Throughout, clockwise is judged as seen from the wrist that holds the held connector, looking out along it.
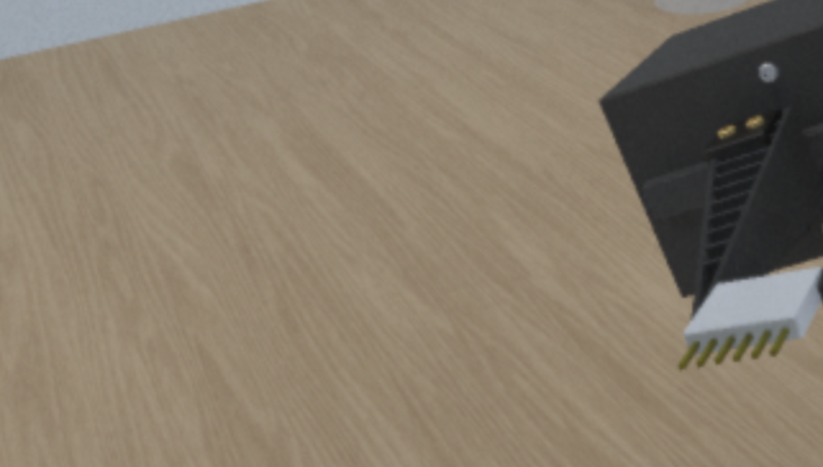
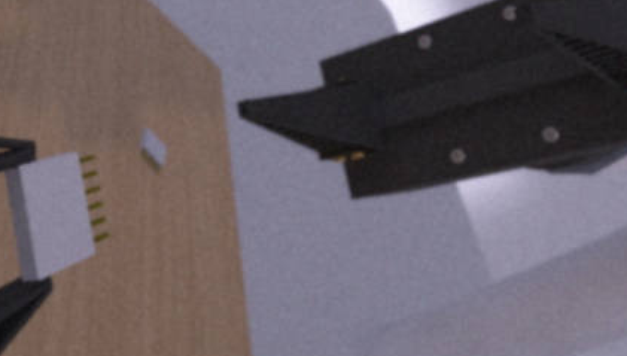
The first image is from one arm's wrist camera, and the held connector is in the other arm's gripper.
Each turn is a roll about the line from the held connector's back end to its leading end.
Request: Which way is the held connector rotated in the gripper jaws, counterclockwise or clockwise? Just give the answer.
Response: Counterclockwise
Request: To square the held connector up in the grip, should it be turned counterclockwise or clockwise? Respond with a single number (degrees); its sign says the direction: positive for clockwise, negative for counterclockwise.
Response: 6
